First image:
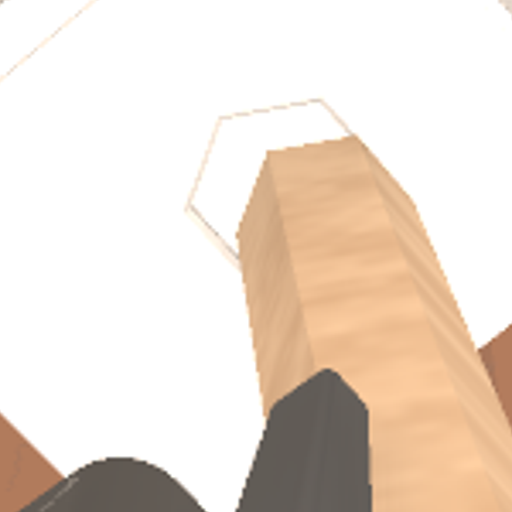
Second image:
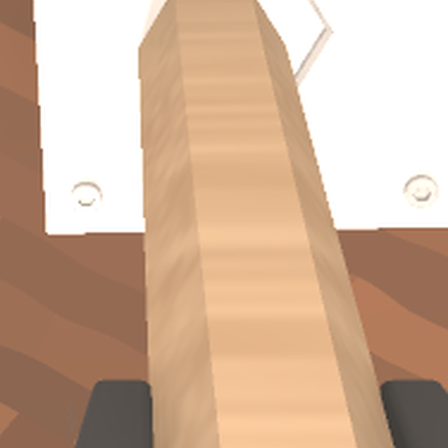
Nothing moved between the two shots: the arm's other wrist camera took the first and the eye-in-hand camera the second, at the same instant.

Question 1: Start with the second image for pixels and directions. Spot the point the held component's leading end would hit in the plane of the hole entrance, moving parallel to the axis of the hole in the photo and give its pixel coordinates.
[211, 45]
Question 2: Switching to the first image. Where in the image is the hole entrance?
[286, 192]
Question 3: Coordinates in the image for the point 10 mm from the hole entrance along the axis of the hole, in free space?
[291, 224]
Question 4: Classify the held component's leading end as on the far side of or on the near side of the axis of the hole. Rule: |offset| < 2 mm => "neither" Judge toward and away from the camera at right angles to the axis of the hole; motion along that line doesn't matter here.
far side
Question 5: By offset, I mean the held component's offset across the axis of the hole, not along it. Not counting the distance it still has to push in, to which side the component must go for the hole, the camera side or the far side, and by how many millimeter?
To the camera side, 3 mm.
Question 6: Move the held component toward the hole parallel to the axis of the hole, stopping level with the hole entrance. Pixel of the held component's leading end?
[324, 215]
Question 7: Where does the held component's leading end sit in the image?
[324, 217]
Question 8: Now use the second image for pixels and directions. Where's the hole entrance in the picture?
[247, 34]
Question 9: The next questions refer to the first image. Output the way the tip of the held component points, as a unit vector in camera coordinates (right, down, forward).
[-0.09, -0.31, 0.94]
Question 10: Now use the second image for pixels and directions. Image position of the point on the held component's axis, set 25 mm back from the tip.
[225, 135]
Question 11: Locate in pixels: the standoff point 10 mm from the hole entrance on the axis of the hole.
[253, 64]
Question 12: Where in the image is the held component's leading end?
[211, 46]
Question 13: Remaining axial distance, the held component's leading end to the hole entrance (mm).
0 mm
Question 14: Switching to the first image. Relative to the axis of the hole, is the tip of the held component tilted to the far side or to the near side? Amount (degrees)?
1 degree to the far side
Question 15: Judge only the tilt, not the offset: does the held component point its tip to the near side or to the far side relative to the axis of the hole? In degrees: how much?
1 degree to the far side
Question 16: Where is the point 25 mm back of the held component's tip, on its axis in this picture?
[348, 299]
